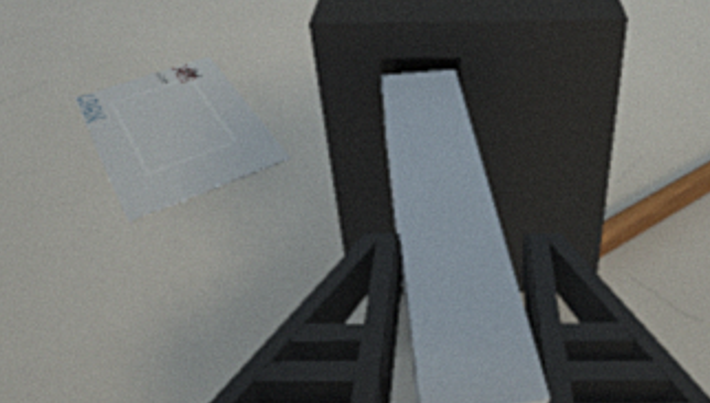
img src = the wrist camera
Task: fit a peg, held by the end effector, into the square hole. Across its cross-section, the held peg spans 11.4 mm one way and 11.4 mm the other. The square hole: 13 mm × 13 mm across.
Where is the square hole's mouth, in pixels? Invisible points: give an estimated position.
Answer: (421, 92)
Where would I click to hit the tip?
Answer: (419, 102)
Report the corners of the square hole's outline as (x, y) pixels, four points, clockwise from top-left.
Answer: (379, 60), (459, 58), (461, 123), (385, 124)
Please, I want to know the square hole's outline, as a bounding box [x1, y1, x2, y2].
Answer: [379, 58, 461, 124]
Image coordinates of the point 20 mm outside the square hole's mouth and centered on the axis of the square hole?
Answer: (414, 169)
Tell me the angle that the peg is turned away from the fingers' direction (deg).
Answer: 9
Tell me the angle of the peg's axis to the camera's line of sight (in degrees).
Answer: 34
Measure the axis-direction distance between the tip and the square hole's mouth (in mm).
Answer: 4.9
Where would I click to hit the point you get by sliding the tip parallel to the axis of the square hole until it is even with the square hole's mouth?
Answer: (421, 85)
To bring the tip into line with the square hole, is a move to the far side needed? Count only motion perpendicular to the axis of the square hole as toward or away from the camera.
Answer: yes
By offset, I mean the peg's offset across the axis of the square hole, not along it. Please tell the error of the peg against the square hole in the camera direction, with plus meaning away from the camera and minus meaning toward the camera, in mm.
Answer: -1.4 mm
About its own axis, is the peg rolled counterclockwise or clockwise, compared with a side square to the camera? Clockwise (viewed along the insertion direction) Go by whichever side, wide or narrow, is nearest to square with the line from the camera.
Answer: clockwise
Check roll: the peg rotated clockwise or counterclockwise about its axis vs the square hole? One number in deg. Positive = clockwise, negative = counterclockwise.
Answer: +1
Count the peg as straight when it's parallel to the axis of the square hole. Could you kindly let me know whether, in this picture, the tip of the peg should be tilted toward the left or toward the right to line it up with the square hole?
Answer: The tip should be tilted toward the right.
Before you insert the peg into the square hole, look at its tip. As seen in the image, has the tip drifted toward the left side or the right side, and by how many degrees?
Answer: The left side, 9 degrees
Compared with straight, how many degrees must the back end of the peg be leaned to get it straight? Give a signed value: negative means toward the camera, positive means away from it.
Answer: +2°
